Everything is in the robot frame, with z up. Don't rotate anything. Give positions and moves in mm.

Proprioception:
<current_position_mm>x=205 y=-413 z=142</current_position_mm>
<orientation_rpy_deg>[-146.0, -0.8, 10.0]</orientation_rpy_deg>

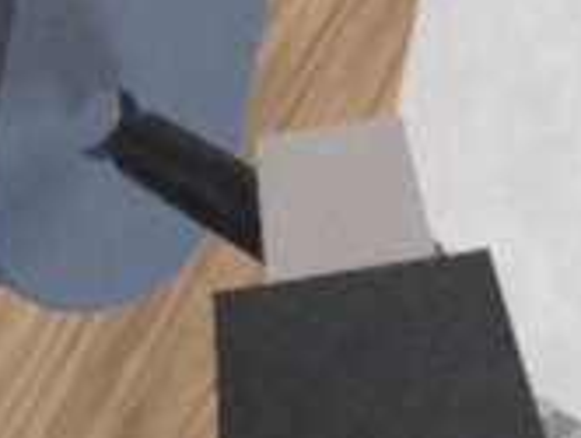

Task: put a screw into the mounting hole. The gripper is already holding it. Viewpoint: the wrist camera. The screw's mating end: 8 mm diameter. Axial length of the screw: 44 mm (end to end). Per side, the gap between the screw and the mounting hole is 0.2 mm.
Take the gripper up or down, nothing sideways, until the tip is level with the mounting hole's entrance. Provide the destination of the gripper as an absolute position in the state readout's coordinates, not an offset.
x=205 y=-413 z=135
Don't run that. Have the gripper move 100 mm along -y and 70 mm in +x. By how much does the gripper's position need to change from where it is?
x=70 y=-100 z=0
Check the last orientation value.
[-146.0, -0.8, 10.0]
